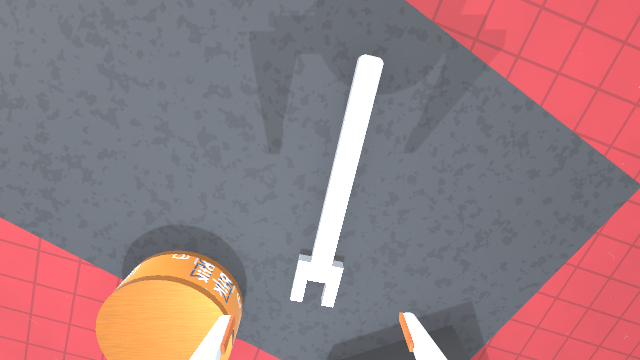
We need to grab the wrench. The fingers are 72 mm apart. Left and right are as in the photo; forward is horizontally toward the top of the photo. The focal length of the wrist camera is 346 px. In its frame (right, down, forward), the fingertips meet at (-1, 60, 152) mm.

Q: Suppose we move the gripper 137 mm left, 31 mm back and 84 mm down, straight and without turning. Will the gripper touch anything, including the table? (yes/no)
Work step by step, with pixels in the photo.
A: Path of the gripper's tip: (317, 316) to (119, 273)
Height above the table: 88 mm to 4 mm
After 126 mm, a finger hits the can at (202, 294).
Answer: yes

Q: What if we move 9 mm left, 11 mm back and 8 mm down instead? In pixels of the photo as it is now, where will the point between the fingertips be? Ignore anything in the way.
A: (298, 324)

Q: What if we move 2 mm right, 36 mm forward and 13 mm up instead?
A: (323, 259)
